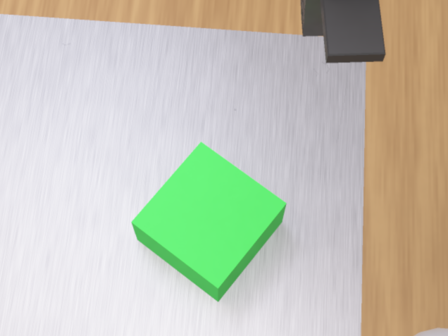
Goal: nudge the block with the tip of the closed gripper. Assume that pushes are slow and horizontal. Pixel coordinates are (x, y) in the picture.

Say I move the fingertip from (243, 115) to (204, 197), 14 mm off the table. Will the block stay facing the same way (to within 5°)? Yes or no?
No

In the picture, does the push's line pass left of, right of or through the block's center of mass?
Left of it

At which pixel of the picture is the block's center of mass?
(209, 222)

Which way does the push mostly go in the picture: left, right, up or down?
down
